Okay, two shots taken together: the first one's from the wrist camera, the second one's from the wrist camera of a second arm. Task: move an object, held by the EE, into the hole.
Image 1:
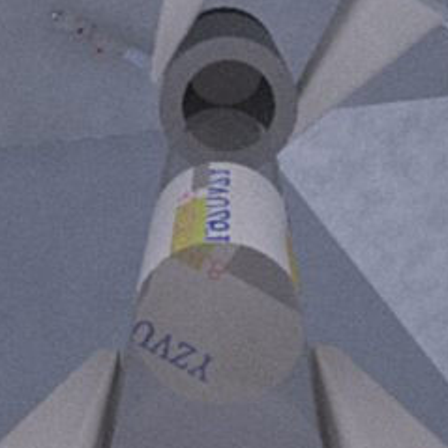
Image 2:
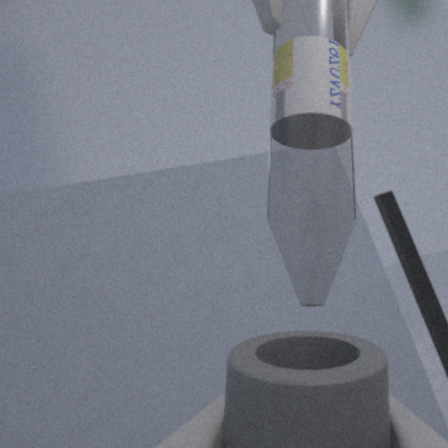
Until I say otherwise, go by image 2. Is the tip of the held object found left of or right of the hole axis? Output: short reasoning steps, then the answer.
Tip at (312, 305), hole at (307, 350)
Gap along the axis ≈ 11.0 mm
Pushed straight in, it lands at (311, 347)
Its miss has a component of 4.0 px right
Scale that way ≈ 3.72 px/mm
Offset = 4.0 / 3.72 = 1.1 mm
So: Right
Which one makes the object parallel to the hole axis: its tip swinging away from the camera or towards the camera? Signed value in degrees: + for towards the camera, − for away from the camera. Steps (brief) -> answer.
If it were straight, the object would be seen about 81° from end-on
It's seen about 85° from end-on
Its back end leans 85 - 81 = 4° away from the camera, so its tip points towards the camera
So: -4
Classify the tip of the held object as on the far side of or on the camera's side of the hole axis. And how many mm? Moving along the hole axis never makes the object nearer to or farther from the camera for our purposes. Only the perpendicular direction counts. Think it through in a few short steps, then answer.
Image 2: tip at (312, 305), hole at (307, 350)
Image 1: tip at (222, 122), hole at (228, 105)
Let g be the gap along the axis, d the offset away from image 2's camera, and s the offset to the right in image 2
s ≈ 1.1 mm
In image 2 it looks 11.1 mm out along the axis: 0.96 g + 0.28 d = 11.1
In image 1 it looks 4.2 mm out along the axis: 0.29 g + 0.77 d - 0.58 s = 4.2
Solving: g = 10.9 mm, d = 2.2 mm
So: 2.2 mm to the far side
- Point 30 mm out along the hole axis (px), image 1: (231, 141)
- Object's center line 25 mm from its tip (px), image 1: (221, 163)
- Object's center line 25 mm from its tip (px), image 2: (311, 216)
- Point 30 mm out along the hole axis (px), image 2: (309, 236)
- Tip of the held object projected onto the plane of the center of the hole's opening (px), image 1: (221, 110)
